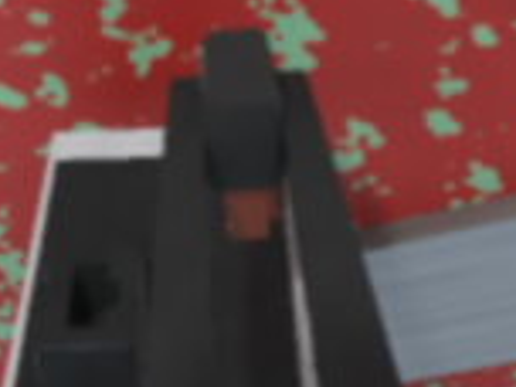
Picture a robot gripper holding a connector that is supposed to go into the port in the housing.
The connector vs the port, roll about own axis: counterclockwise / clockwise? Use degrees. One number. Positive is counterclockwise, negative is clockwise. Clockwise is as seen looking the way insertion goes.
3

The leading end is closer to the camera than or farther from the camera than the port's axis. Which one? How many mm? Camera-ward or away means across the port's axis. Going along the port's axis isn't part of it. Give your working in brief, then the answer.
Leading end at [246, 208], port at [88, 293]
Gap along the axis ≈ 23.3 mm
Pushed straight in, it lands at [251, 298]
Its miss has a component of 31.9 px closer to the camera
Scale that way ≈ 5.43 px/mm
Offset = 31.9 / 5.43 = 5.9 mm
Answer: Closer, 5.9 mm

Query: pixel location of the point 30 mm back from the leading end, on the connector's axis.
[238, 74]

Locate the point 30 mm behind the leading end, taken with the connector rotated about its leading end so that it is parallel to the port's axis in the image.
[238, 74]
